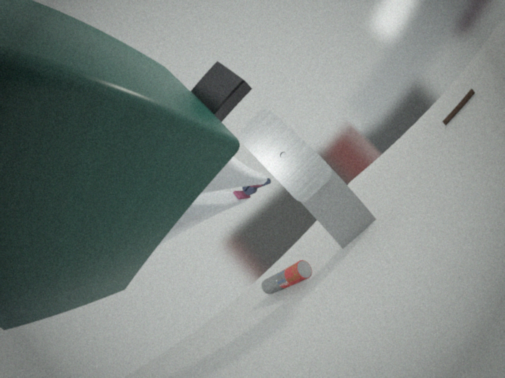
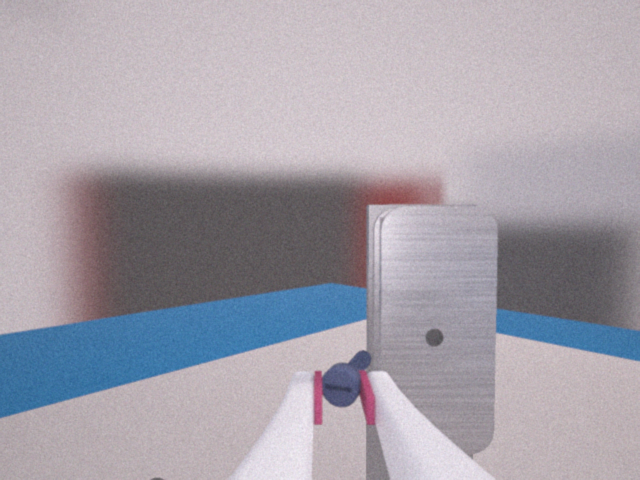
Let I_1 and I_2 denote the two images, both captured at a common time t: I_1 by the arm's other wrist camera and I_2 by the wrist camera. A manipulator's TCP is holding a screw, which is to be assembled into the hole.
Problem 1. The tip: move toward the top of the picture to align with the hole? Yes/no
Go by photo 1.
Yes
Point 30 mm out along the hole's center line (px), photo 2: [465, 368]
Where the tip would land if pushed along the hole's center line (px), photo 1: [268, 180]
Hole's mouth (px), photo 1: [283, 155]
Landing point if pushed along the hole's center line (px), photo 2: [363, 357]
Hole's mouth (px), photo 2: [434, 337]
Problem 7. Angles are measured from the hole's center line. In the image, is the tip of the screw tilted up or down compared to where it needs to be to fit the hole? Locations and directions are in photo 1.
up
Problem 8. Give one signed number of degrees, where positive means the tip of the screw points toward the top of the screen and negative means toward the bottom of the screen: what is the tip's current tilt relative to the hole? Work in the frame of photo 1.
11
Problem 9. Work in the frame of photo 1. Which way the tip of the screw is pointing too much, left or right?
It points too much to the right.
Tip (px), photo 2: [363, 358]
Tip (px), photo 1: [268, 180]
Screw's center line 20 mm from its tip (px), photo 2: [349, 375]
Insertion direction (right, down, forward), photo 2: [0.00, -0.04, 1.00]
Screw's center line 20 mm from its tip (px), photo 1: [255, 185]
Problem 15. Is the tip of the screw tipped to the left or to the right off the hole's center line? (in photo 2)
Right
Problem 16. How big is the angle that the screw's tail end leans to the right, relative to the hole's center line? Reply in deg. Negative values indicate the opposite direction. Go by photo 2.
-19
